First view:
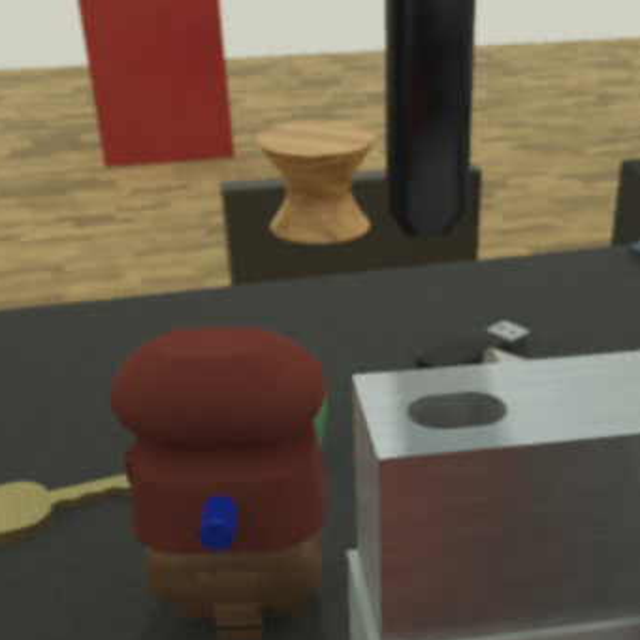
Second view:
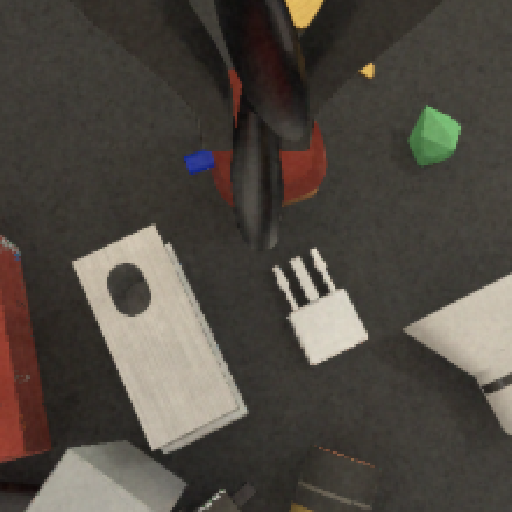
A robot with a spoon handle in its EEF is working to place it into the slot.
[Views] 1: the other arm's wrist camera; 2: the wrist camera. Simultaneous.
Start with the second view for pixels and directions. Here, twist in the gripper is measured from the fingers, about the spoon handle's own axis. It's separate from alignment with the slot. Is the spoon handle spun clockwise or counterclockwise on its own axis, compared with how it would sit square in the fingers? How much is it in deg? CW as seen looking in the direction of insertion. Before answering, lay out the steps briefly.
Across its leading end, its midline runs from (247, 233) to (266, 224)
Square in the fingers, that would run from (246, 229) to (267, 229)
So it's rolled about 27° counterclockwise
So: 27° counterclockwise

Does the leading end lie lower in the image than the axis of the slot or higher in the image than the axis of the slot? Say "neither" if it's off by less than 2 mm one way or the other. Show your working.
Leading end at (256, 229), slot at (128, 289)
Gap along the axis ≈ 14.0 mm
Pushed straight in, it lands at (256, 239)
Its miss has a component of 49.4 px up in the image
Scale that way ≈ 3.49 px/mm
Offset = 49.4 / 3.49 = 14.2 mm
So: Higher

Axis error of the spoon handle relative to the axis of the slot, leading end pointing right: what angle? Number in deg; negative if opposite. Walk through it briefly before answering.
Leading end at (256, 229)
50 mm back along its center line: (257, 176)
If it were straight, that would be at (257, 176)
The difference has a component of 0.0 px left
At about 4.69 px/mm, that's 0.0 / 4.69 = 0.0 mm
Its tail end leans asin(0.0 / 50) = 0° that way
So: 0
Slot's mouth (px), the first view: (457, 409)
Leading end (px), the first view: (426, 230)
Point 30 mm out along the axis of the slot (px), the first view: (464, 216)
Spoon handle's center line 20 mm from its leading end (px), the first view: (428, 112)
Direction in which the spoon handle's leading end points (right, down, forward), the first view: [-0.01, 0.82, 0.58]
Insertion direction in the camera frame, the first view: [-0.01, 0.82, 0.58]
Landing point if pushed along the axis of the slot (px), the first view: (425, 305)

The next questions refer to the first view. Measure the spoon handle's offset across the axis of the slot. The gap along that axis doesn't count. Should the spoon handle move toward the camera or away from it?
toward

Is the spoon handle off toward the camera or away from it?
away
